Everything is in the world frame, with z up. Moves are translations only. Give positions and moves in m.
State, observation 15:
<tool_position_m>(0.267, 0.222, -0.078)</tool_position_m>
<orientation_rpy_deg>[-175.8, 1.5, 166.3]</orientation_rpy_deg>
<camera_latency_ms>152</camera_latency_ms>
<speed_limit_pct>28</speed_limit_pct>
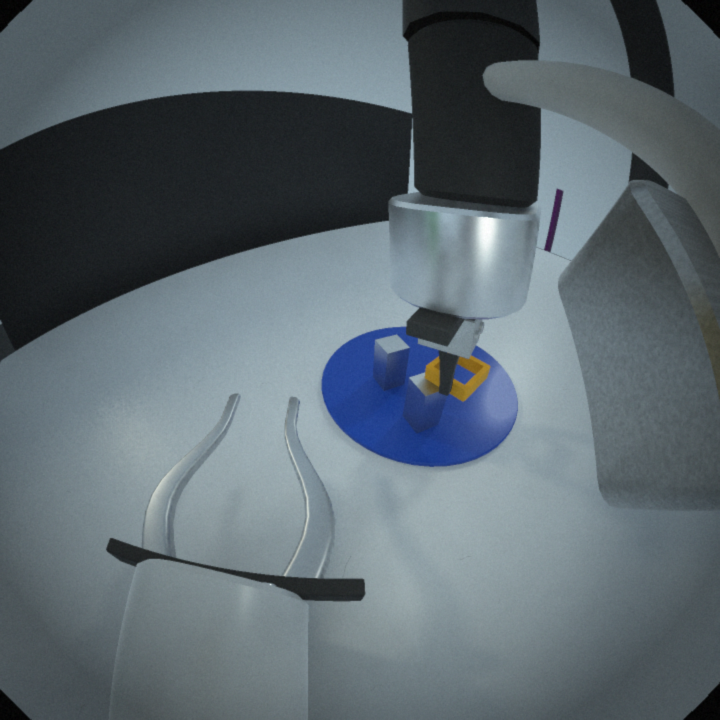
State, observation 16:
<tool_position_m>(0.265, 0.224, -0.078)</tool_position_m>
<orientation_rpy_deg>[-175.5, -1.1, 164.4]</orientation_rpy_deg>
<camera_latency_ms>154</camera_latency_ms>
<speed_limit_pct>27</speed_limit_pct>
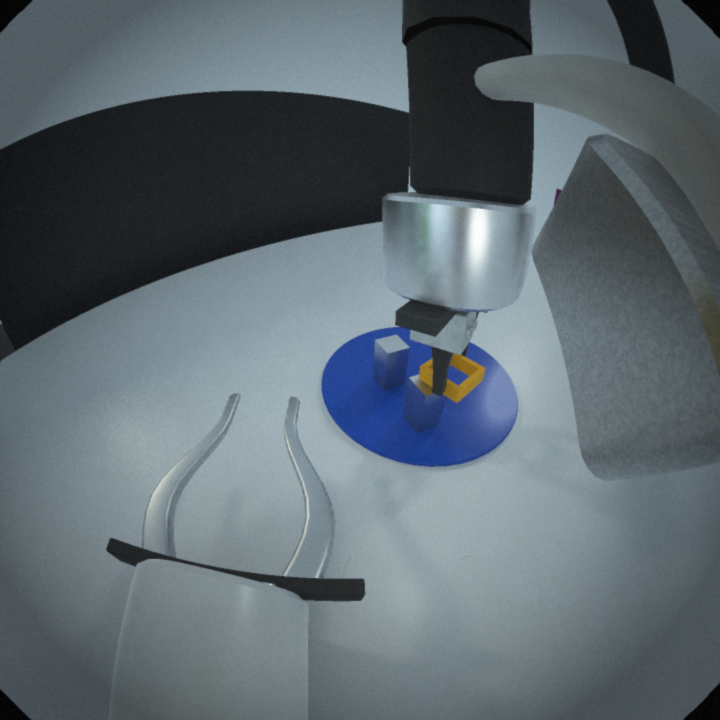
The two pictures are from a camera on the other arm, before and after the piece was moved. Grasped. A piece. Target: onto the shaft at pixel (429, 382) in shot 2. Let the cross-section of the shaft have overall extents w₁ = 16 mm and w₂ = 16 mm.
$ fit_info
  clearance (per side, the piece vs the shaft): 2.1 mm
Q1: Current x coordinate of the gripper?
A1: 0.265
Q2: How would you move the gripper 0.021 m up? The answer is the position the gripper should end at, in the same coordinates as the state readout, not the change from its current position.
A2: (0.265, 0.224, -0.057)
